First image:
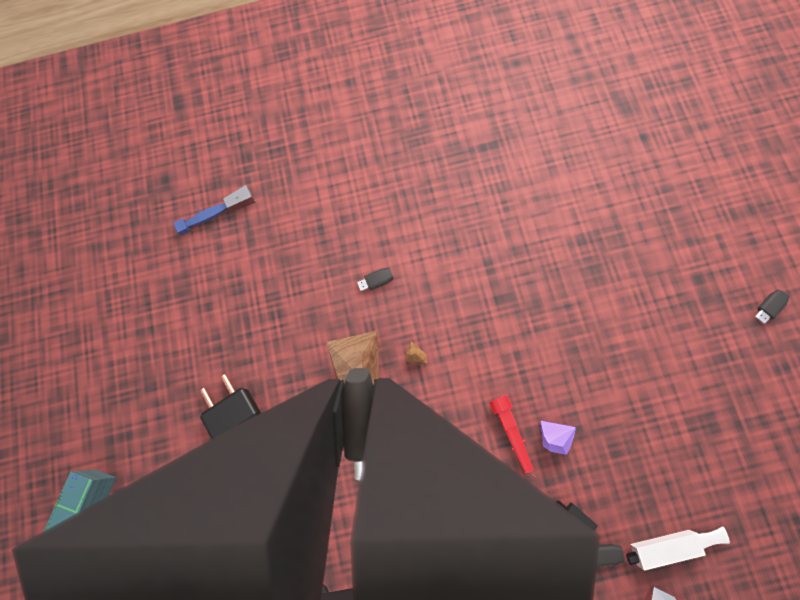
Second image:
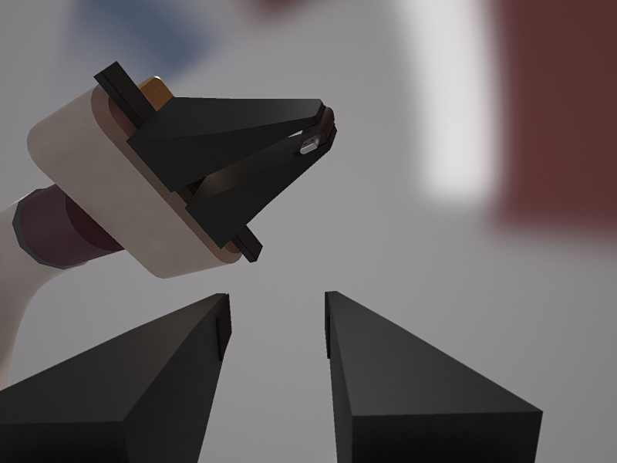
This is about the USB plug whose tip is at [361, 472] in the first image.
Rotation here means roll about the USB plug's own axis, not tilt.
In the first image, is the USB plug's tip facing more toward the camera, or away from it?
Away
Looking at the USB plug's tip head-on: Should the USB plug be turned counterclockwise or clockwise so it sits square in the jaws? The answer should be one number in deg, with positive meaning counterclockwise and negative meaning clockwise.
-7
